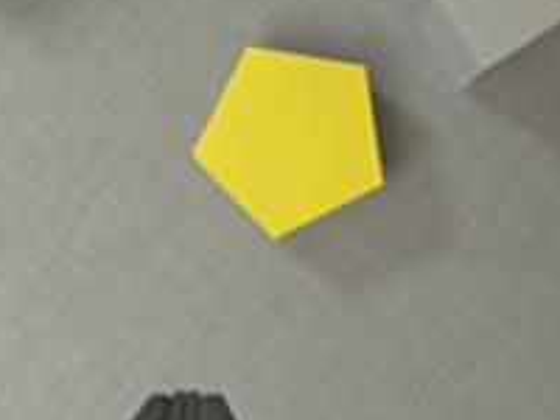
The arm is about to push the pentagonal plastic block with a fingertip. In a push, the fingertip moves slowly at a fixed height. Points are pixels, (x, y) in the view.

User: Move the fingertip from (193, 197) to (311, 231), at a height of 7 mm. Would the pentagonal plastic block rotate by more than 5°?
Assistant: Yes
